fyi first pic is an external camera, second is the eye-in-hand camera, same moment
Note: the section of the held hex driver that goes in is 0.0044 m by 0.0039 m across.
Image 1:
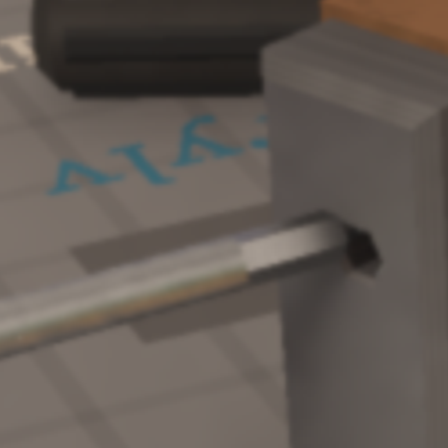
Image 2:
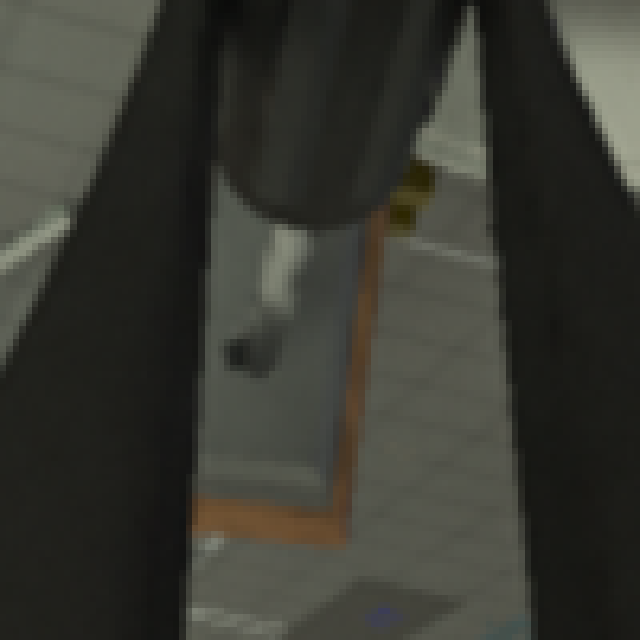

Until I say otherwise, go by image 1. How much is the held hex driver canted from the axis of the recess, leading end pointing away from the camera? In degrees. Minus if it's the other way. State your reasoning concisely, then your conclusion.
If it were straight, the held hex driver would be seen about 51° from end-on
It's seen about 58° from end-on
Its tail end leans 58 - 51 = 7° away from the camera, so its leading end points towards the camera
Answer: -7
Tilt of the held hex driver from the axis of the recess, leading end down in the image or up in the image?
Down
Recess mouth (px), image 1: (358, 254)
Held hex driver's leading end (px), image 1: (335, 234)
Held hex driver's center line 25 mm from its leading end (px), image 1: (70, 309)
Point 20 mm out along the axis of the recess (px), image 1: (178, 346)
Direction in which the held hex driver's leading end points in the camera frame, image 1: [0.80, -0.26, 0.54]
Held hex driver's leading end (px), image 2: (259, 362)
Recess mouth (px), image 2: (244, 351)
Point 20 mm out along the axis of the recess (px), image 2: (225, 279)
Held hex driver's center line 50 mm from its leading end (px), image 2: (296, 207)
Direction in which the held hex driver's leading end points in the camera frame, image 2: [-0.10, 0.46, 0.88]
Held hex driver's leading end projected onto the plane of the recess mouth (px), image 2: (260, 363)
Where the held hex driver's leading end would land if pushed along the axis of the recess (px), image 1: (339, 232)
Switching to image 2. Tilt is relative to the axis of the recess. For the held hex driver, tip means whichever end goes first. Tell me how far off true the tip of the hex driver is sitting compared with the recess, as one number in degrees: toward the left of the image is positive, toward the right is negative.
8°
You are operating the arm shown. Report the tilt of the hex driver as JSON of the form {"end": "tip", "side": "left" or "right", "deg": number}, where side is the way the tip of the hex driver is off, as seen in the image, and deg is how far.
{"end": "tip", "side": "left", "deg": 8}
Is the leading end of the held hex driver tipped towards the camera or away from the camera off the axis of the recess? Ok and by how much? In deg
Away, 8°
